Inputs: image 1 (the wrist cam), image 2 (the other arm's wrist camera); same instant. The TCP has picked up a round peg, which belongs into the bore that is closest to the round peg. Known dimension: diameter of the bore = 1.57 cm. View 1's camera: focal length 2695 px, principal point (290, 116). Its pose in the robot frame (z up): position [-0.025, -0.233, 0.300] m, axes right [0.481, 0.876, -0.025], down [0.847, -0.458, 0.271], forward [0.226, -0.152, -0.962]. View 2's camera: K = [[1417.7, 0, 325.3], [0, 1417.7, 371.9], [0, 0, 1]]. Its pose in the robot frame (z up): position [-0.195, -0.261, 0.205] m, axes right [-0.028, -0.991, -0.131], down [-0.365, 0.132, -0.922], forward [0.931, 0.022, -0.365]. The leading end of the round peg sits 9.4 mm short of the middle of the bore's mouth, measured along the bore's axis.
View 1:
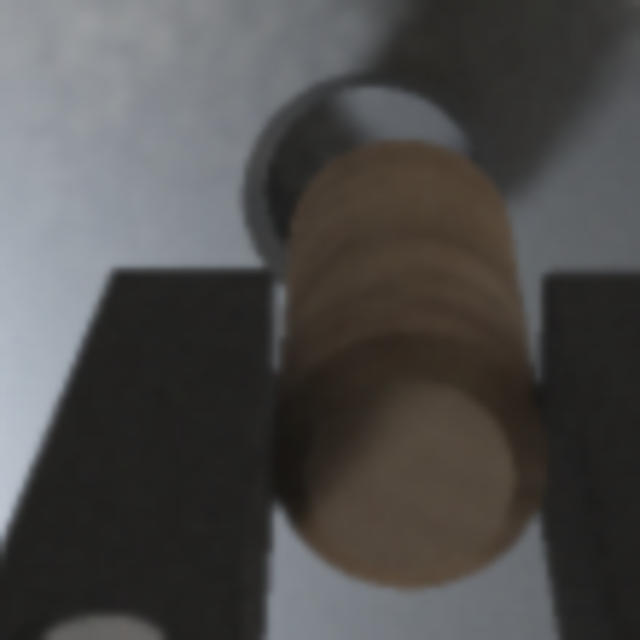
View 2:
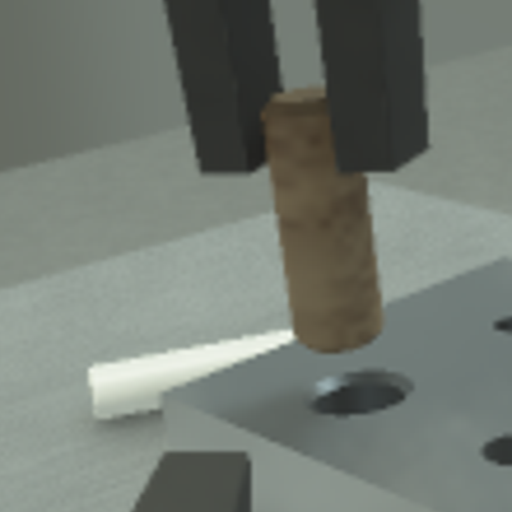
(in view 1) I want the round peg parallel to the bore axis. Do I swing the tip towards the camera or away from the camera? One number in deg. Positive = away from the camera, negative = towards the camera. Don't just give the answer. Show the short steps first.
Tip at (400, 236)
30 mm back along its center line: (406, 397)
If it were straight, that would be at (407, 397)
The difference has a component of 0.3 px towards the camera
At about 15.96 px/mm, that's 0.3 / 15.96 = 0.0 mm
Its rear end leans asin(0.0 / 30) = 0° that way
=> 0

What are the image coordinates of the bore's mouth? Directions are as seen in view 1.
(373, 198)

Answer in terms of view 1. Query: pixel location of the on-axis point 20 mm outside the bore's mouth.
(374, 289)

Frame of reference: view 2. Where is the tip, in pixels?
(340, 340)

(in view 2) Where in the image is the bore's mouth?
(357, 392)

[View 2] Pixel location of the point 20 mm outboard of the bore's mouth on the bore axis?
(342, 280)

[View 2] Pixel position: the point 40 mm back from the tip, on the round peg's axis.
(308, 104)

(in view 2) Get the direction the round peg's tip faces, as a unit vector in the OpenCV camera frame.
[0.13, 0.92, 0.37]

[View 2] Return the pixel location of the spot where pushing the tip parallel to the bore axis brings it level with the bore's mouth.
(347, 392)

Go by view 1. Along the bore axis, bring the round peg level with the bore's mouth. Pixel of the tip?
(398, 196)

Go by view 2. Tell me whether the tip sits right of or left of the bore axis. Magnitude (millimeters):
left, 1.7 mm

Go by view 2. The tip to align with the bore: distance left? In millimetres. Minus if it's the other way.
-1.7
